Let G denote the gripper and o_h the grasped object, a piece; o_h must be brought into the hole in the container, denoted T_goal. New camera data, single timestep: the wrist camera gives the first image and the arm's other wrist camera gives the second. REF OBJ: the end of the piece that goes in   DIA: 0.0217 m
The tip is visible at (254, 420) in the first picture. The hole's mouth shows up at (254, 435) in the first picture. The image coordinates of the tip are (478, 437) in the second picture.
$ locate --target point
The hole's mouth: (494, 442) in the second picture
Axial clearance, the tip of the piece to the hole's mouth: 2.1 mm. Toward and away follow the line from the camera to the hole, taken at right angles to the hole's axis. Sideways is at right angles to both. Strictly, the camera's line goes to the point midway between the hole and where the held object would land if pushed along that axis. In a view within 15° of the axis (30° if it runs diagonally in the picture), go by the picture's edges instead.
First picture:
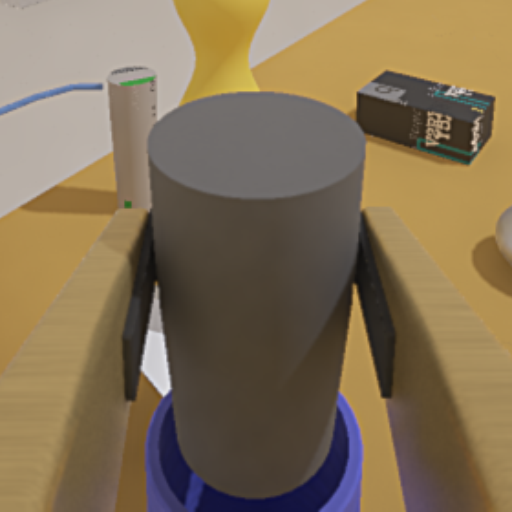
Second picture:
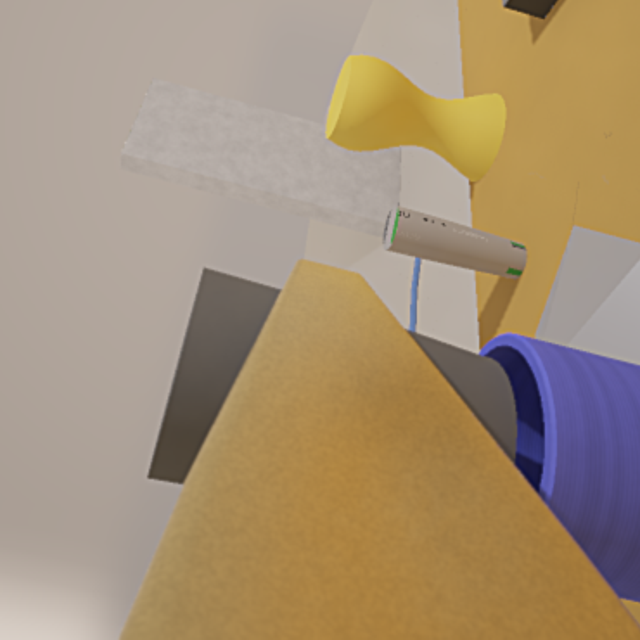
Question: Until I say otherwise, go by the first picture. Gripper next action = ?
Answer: It's lined up and straight, so slide it straight in.
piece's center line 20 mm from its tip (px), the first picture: (255, 275)
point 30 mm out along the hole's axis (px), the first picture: (255, 212)
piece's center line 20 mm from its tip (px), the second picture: (318, 399)
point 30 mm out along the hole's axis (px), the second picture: (253, 384)
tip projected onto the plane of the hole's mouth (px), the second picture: (494, 441)
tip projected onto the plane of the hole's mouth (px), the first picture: (254, 435)

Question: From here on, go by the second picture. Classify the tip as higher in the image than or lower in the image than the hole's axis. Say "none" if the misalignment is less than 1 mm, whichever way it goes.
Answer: none
